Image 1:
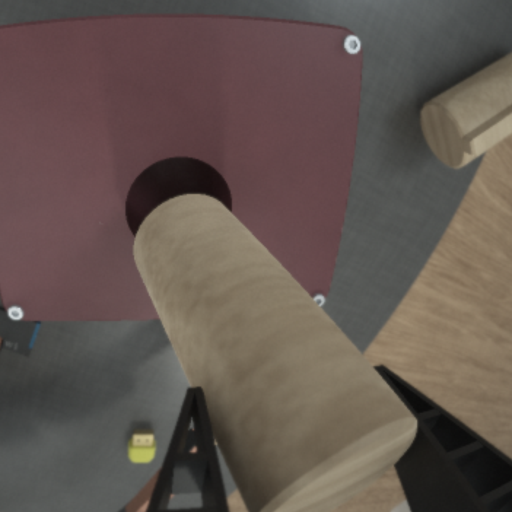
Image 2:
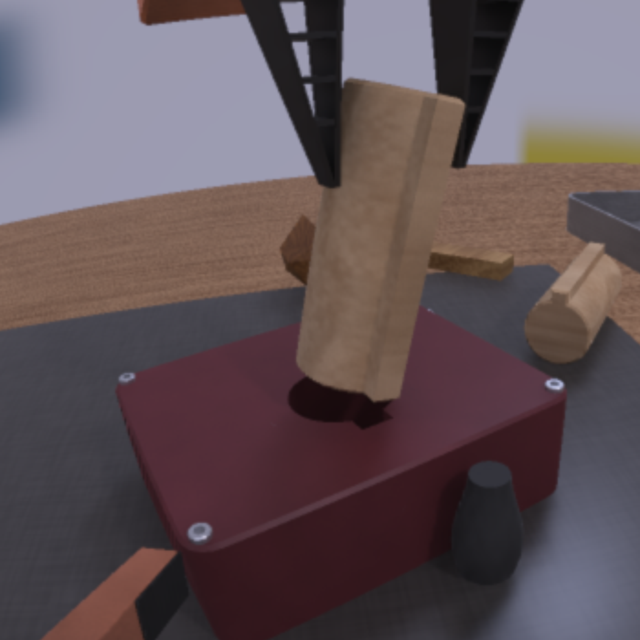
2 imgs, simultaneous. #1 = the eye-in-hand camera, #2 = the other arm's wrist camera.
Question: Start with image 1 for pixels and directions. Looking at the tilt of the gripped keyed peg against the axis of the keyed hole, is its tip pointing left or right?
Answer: Left
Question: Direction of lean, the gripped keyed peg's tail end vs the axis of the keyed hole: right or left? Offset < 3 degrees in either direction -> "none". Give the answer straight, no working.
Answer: Right
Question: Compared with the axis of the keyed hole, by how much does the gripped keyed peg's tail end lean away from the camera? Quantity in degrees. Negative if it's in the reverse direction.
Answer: 8
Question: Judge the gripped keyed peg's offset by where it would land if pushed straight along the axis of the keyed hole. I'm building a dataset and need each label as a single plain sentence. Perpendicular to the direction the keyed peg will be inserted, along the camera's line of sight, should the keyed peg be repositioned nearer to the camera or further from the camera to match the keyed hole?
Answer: It should be repositioned nearer to the camera.
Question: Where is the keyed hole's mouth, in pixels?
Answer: (179, 209)
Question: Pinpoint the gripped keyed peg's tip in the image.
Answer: (184, 241)
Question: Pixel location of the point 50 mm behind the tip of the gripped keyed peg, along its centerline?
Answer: (265, 362)
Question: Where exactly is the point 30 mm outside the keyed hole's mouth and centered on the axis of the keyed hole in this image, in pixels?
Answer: (192, 255)
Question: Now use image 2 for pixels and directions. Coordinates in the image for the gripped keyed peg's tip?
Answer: (349, 368)
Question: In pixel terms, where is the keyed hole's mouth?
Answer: (341, 392)
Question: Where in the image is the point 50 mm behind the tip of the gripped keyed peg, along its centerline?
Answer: (380, 201)
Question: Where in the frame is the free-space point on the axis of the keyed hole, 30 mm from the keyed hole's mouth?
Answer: (332, 301)
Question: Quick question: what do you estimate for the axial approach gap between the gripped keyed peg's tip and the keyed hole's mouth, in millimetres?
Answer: 10.6 mm
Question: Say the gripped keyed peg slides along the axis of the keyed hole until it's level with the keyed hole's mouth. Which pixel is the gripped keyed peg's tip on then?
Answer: (352, 399)
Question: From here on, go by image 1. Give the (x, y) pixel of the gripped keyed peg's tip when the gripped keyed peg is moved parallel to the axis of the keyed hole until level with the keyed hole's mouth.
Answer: (180, 226)
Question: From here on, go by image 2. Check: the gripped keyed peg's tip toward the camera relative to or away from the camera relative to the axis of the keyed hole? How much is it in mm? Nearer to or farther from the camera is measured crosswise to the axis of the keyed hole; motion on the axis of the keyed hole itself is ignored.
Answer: Toward, 5.2 mm
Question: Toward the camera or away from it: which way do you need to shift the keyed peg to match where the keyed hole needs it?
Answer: Away
